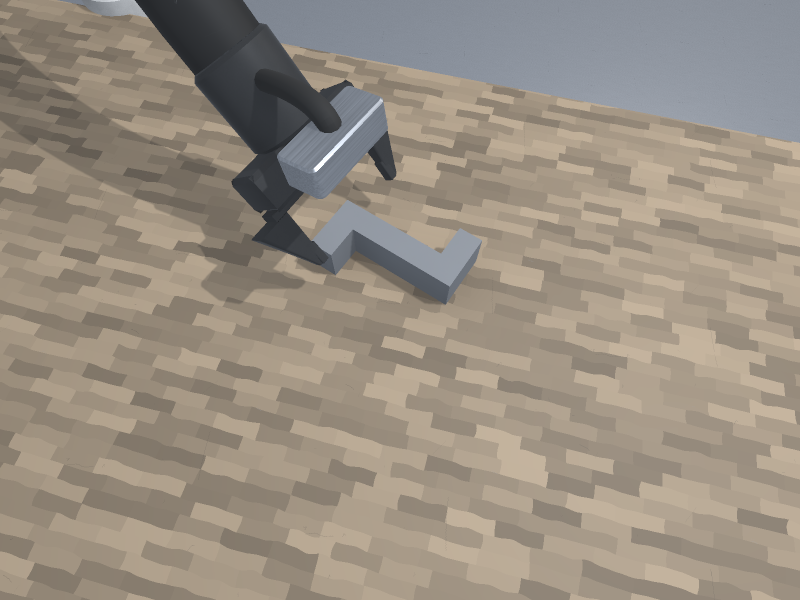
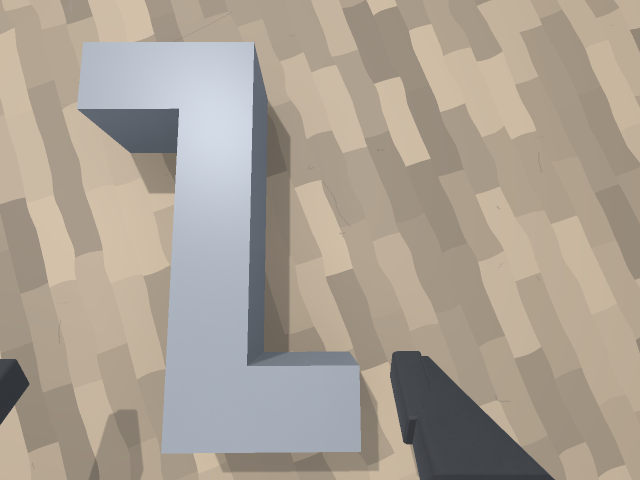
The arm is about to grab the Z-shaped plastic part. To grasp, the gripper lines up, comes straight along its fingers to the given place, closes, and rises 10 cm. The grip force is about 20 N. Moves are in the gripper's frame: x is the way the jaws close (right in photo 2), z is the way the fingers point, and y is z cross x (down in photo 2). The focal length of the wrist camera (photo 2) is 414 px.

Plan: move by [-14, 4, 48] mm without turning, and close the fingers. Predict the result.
A finger hits the Z-shaped plastic part on the way in.
